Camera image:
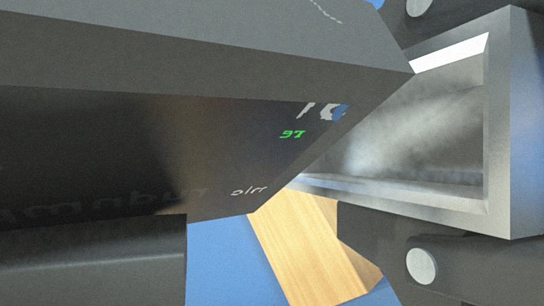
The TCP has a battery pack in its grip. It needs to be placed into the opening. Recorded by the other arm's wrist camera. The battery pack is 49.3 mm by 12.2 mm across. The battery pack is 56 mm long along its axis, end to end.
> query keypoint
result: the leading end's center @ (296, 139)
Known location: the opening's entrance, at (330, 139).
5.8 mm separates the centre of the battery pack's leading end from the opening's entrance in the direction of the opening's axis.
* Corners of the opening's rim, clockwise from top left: (275, 116), (474, 50), (474, 201), (275, 174)
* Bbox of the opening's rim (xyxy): [275, 50, 474, 201]
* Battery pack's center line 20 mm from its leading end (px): (191, 142)
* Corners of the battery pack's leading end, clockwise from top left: (373, 8), (413, 73), (255, 210), (244, 169)
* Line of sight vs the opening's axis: 56°
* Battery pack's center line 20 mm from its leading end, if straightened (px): (188, 136)
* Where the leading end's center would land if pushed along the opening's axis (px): (323, 140)
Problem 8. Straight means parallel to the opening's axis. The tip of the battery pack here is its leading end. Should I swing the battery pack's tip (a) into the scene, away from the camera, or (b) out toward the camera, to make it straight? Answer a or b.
b
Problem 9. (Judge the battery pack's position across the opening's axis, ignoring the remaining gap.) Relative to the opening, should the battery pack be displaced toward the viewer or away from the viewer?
Toward the viewer
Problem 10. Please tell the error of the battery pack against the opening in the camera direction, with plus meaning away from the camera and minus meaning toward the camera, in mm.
+2.6 mm
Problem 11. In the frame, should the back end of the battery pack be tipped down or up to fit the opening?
up
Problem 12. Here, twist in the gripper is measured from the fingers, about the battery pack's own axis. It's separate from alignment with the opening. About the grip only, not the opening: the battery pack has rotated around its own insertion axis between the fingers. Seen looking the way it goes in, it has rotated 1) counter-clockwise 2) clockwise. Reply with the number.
1
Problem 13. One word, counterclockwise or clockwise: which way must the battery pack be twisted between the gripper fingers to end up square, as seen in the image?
clockwise
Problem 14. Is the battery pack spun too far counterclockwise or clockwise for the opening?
Counterclockwise
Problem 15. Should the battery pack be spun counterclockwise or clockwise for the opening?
Clockwise
